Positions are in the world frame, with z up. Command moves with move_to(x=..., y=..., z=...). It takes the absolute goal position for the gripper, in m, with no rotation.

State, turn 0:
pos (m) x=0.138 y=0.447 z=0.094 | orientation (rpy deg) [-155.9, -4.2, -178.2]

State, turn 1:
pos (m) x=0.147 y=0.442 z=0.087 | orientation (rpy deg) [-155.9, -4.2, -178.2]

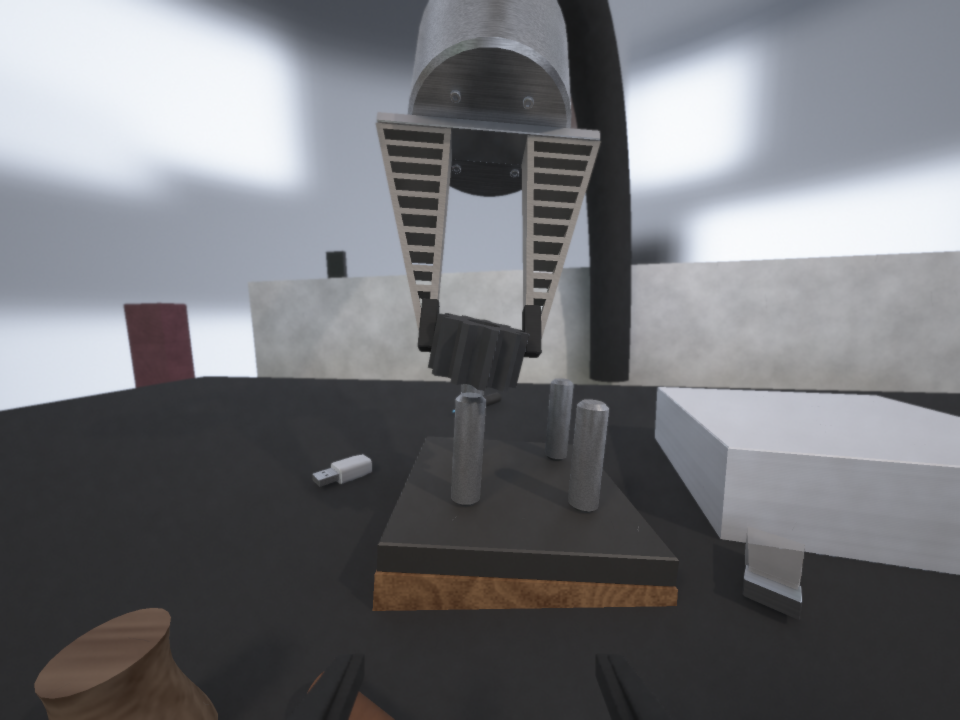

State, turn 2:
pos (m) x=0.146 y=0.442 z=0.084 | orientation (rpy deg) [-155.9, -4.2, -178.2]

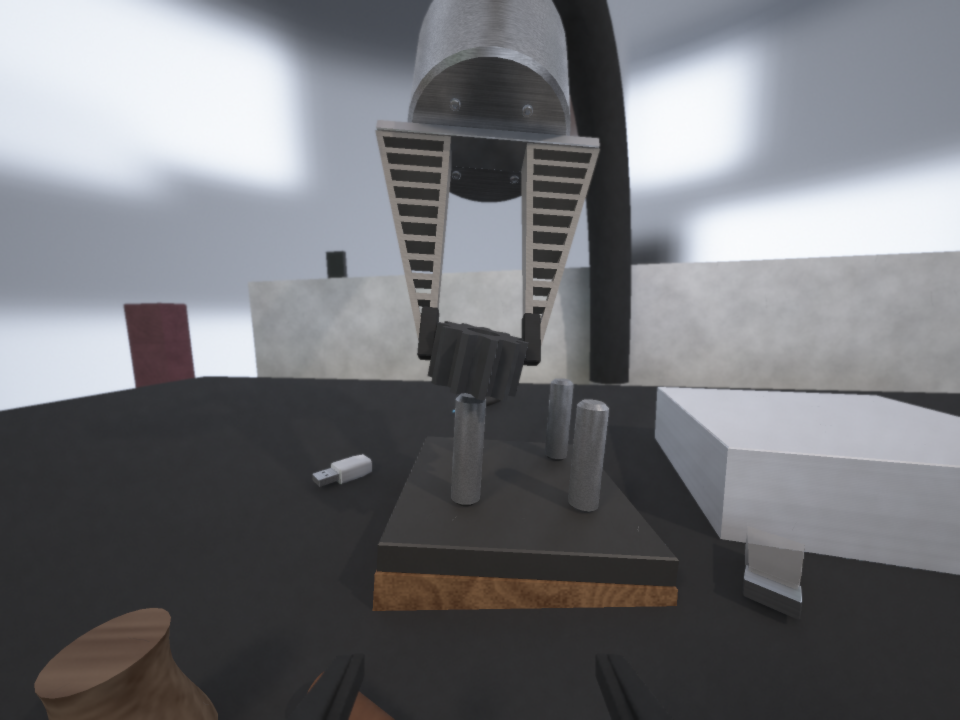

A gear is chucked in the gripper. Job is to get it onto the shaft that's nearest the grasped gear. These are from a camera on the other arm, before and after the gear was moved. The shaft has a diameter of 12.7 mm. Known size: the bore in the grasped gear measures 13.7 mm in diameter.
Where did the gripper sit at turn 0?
x=0.138 y=0.447 z=0.094
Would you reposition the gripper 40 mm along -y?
move_to(x=0.146, y=0.402, z=0.084)
